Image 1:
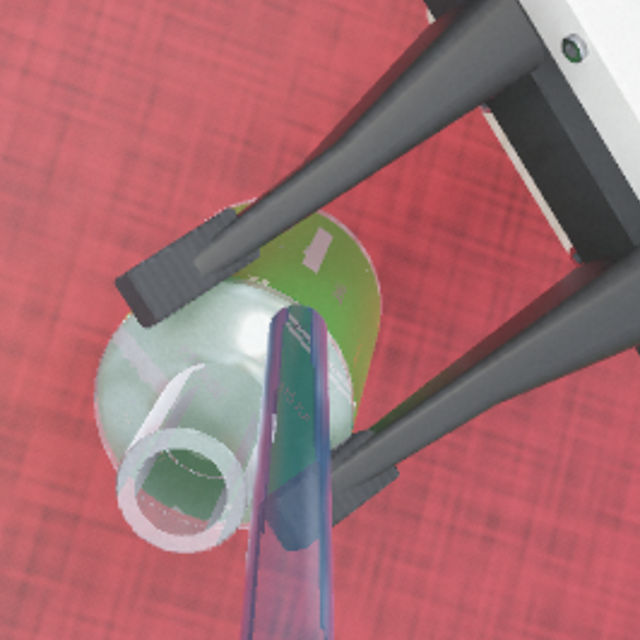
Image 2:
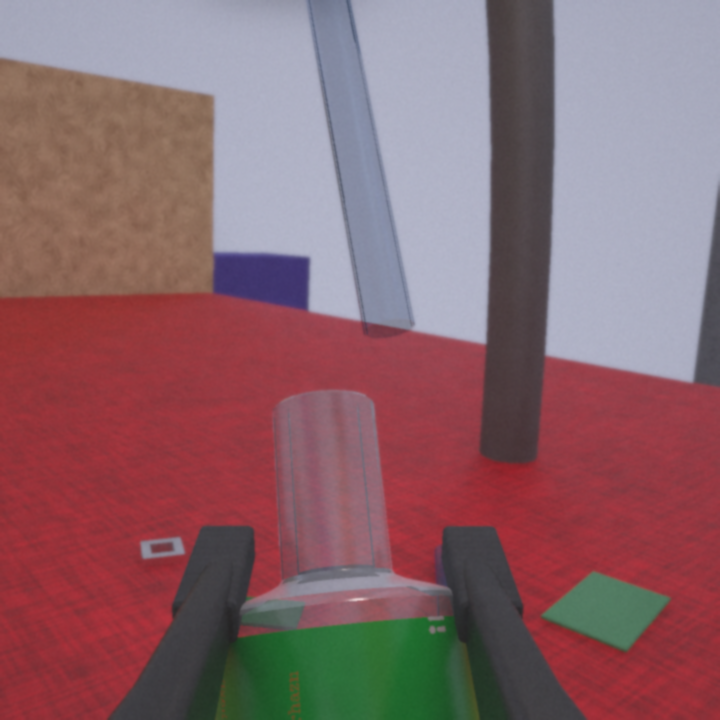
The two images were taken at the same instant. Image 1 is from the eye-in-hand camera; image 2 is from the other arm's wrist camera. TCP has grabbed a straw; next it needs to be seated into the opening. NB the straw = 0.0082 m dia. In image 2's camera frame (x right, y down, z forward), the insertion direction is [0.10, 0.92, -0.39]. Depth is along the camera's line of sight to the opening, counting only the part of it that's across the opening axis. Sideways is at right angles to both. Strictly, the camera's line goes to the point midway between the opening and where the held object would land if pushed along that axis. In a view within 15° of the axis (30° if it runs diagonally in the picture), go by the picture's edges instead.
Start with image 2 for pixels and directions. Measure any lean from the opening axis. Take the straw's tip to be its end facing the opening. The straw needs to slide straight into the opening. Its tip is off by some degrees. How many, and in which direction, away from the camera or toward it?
5 degrees, away from the camera.

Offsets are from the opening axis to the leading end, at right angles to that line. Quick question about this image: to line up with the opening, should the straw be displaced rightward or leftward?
It should be displaced leftward.

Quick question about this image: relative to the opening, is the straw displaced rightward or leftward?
It's displaced rightward.
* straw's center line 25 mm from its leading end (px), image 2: x=363, y=190
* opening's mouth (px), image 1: x=180, y=492
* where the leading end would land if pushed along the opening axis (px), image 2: x=390, y=341

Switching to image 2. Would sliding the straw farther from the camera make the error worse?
No

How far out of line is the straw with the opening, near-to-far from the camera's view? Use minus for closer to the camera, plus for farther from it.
-27.3 mm
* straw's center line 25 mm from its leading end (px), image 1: x=295, y=392
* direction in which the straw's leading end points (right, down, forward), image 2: [0.16, 0.94, -0.31]
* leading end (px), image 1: x=297, y=333
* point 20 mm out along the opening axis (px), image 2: x=315, y=314
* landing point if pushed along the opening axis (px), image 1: x=299, y=328
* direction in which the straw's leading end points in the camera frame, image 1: [0.02, -0.31, 0.95]

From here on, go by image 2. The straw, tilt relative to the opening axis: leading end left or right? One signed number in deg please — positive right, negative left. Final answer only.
3
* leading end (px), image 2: x=389, y=328
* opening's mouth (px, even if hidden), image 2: x=323, y=407
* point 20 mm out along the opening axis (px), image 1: x=153, y=548
